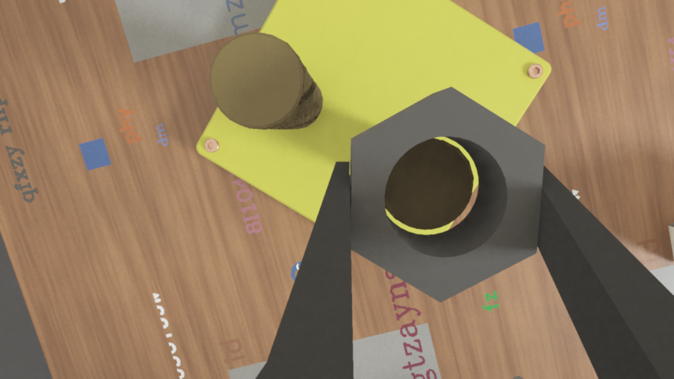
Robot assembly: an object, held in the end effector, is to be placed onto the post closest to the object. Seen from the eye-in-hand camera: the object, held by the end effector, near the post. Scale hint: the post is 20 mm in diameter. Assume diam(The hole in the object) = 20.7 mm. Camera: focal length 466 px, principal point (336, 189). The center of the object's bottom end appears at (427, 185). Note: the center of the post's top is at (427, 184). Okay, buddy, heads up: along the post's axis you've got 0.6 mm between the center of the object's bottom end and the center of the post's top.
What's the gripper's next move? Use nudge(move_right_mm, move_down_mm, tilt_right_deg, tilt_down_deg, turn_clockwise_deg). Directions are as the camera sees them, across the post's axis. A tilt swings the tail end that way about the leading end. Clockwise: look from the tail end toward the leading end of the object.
nudge(0.0, 0.0, 0, 0, 0)
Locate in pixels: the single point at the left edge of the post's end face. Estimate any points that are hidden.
(383, 184)
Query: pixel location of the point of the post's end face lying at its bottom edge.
(426, 227)
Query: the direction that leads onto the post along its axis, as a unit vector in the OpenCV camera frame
[0.02, -0.13, 0.99]
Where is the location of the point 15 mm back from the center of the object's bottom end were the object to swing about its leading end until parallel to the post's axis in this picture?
(442, 195)
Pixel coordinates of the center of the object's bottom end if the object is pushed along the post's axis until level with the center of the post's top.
(427, 184)
